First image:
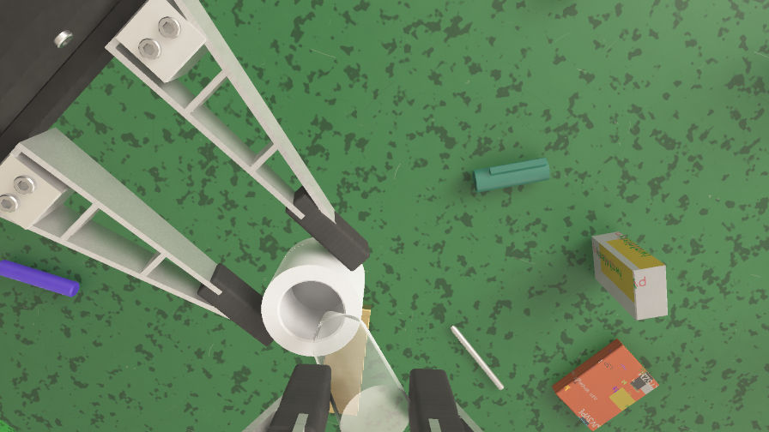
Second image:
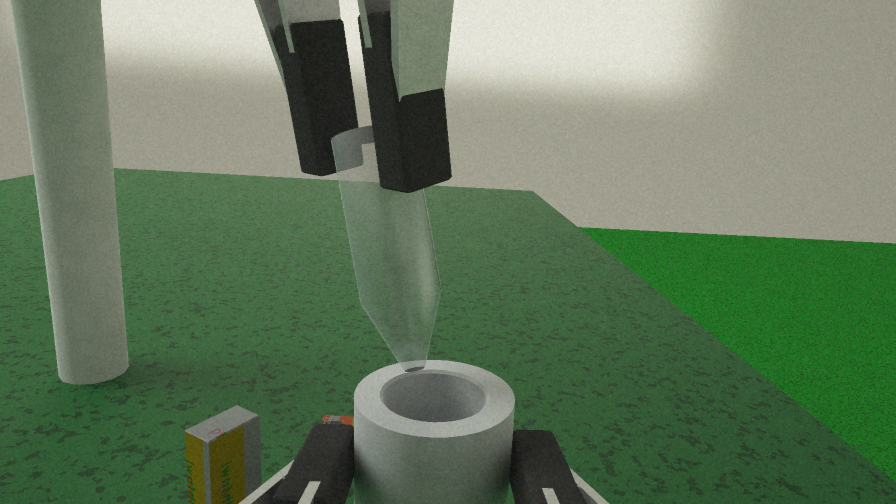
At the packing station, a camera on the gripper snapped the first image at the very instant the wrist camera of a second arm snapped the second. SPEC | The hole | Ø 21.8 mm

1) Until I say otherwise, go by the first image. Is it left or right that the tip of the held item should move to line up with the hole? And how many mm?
left, 6.2 mm

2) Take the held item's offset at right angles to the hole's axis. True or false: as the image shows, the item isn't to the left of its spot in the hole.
True

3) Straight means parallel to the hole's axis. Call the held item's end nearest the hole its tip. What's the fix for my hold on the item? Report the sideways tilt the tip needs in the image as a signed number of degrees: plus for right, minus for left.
18.2°
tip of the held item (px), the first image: [329, 317]
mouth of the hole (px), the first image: [311, 311]
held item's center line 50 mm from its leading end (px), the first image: [374, 413]
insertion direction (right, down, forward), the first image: [0.00, -0.26, 0.96]
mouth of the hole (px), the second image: [434, 393]
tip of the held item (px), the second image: [414, 369]
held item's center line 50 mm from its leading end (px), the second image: [373, 141]
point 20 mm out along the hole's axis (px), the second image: [437, 303]
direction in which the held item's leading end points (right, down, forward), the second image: [0.18, 0.98, 0.00]
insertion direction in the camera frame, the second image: [-0.04, 0.97, 0.24]
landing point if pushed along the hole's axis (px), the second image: [414, 383]
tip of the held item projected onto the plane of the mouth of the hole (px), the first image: [330, 312]
